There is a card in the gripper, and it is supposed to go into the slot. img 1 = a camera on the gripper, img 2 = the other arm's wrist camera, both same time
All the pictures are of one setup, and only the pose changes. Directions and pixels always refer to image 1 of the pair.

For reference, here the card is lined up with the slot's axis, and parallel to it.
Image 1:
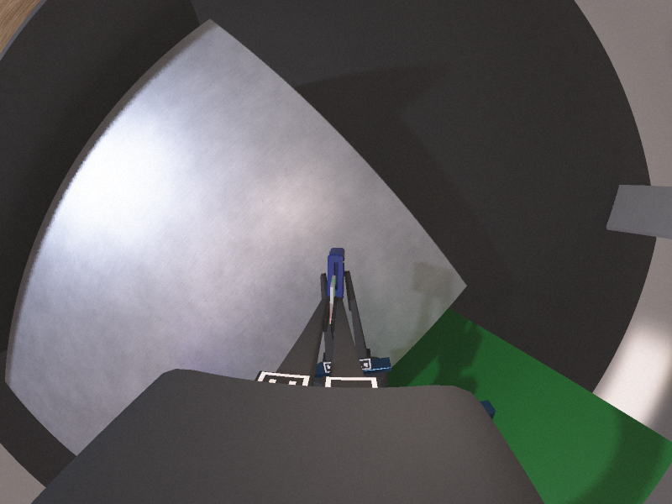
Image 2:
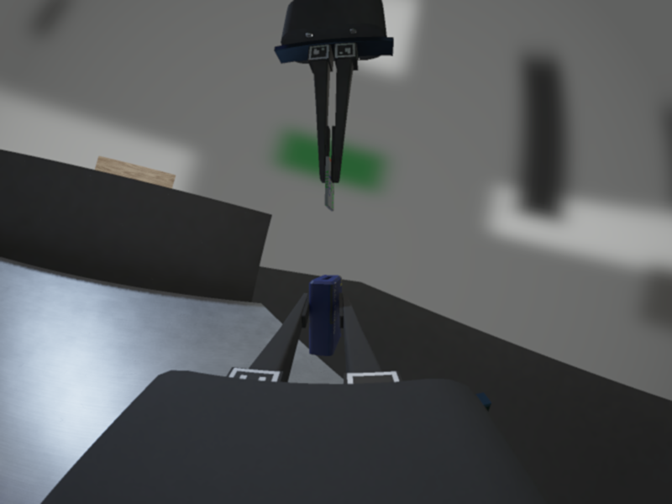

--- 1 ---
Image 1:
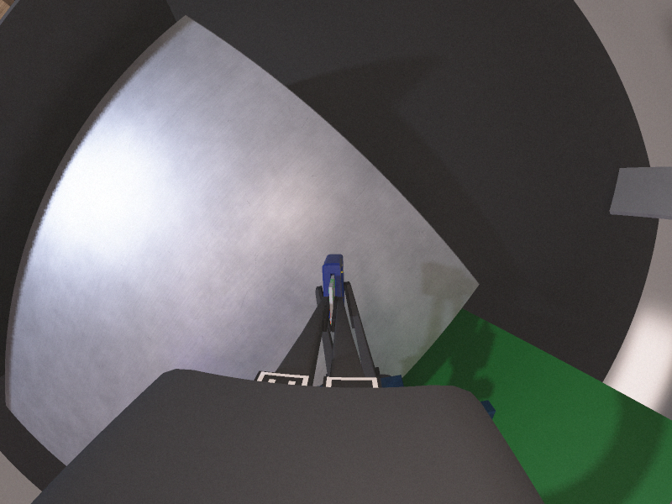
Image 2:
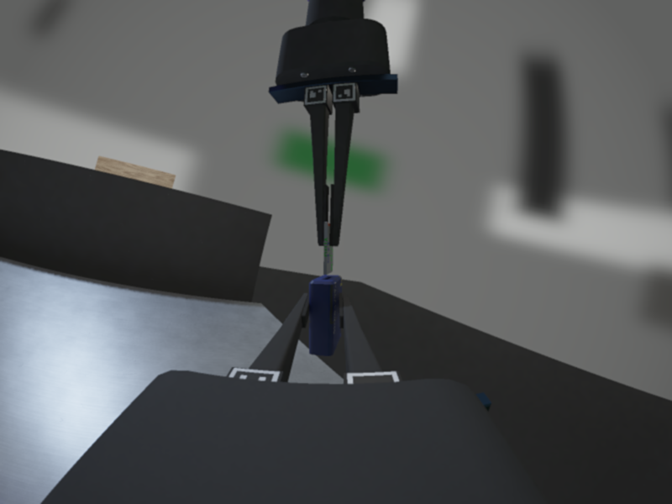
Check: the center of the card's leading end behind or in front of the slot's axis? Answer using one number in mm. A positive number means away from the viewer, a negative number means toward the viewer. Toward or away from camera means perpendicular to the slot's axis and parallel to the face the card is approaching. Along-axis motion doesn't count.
0
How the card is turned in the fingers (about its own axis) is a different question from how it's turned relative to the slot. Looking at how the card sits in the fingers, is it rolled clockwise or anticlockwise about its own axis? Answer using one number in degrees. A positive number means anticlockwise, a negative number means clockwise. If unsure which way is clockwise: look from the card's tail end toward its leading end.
3
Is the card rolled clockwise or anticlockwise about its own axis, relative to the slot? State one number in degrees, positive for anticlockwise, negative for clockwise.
0
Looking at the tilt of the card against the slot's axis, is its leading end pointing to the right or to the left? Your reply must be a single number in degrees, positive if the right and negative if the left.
0

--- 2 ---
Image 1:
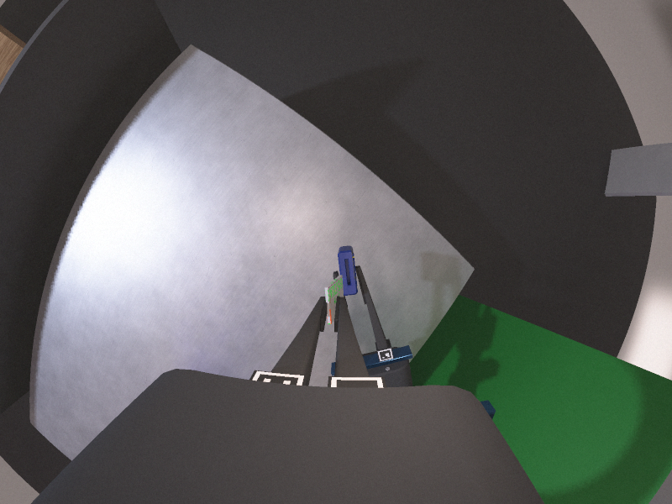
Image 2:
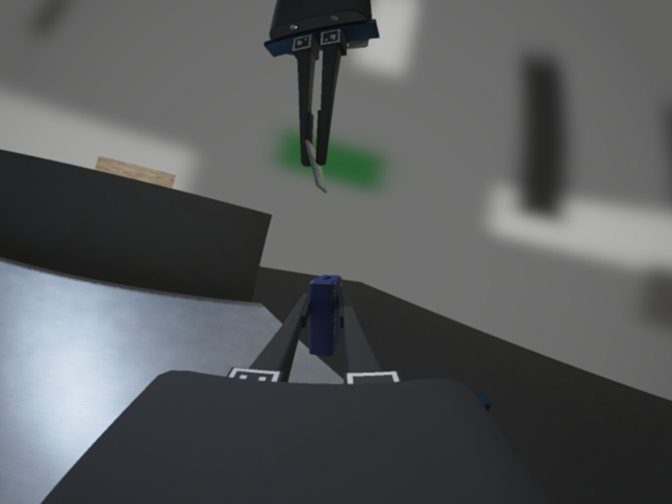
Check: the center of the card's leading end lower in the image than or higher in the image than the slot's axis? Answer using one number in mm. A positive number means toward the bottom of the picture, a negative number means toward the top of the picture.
2
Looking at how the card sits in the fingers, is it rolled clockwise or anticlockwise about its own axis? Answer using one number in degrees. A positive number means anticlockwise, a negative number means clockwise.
5
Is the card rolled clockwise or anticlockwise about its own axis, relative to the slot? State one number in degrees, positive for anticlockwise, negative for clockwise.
-3
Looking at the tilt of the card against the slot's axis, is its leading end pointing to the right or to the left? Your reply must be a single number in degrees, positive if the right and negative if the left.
15
